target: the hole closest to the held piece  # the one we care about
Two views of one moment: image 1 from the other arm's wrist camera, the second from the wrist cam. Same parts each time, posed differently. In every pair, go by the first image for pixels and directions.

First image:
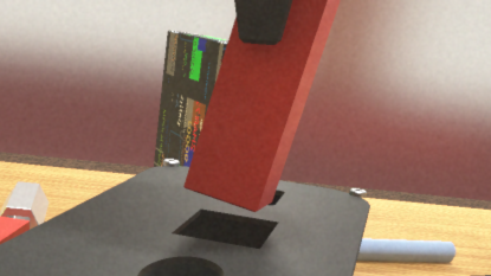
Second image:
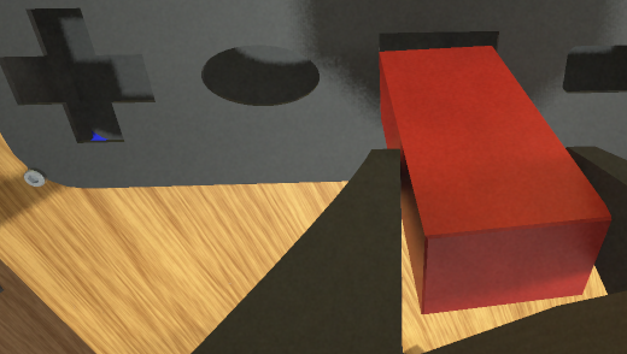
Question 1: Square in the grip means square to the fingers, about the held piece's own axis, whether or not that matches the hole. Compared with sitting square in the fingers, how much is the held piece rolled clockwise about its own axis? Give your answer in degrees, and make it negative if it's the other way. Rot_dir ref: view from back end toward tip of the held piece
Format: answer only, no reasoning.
1
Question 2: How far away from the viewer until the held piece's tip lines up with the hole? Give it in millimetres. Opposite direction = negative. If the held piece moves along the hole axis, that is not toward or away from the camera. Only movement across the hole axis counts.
2.1
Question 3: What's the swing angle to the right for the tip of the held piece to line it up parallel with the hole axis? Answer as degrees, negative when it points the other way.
10
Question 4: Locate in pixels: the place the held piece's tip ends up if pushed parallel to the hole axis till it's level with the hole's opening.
(225, 228)
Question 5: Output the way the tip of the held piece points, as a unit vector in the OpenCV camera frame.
[-0.29, 0.92, 0.27]

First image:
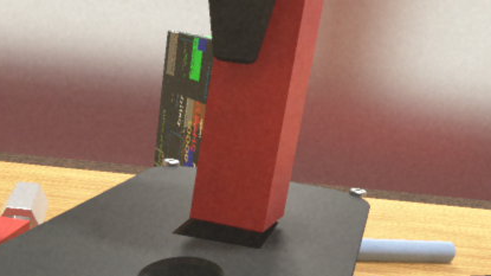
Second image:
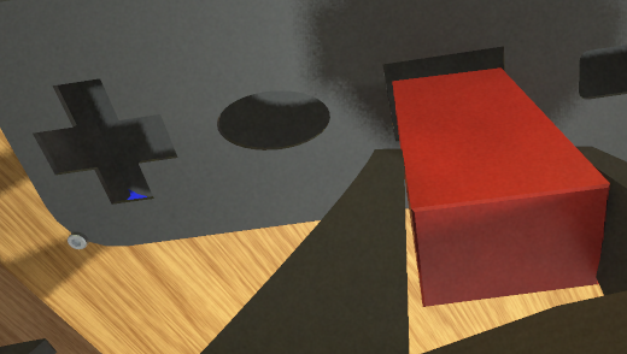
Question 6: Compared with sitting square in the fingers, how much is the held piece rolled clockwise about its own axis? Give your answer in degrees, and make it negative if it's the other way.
-6
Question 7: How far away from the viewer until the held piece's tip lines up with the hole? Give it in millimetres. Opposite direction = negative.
0.6
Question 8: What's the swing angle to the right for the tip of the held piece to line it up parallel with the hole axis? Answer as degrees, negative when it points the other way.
2
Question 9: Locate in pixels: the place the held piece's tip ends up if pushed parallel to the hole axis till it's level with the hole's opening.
(236, 229)
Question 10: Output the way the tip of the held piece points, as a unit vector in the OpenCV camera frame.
[-0.15, 0.94, 0.30]

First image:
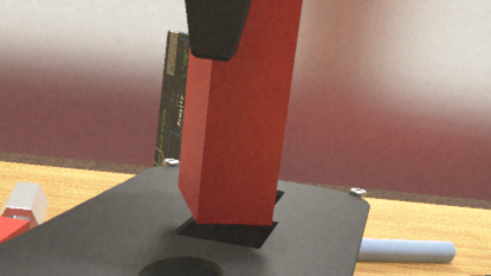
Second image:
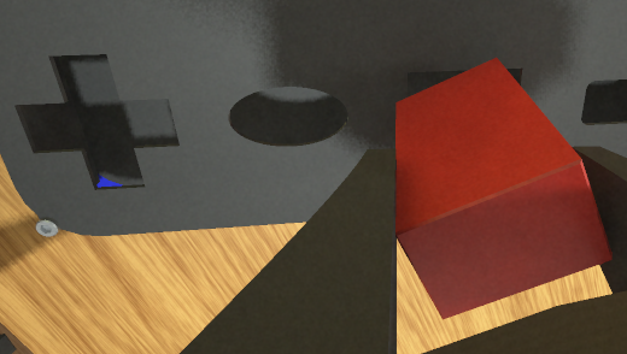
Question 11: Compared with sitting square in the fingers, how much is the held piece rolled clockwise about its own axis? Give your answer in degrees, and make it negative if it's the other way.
-24
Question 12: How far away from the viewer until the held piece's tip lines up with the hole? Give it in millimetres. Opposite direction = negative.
2.8
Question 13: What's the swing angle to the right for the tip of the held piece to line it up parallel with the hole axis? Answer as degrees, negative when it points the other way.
-1
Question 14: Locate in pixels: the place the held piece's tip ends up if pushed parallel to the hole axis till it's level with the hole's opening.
(219, 228)
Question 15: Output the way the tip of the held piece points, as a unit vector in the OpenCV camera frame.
[-0.08, 0.90, 0.44]
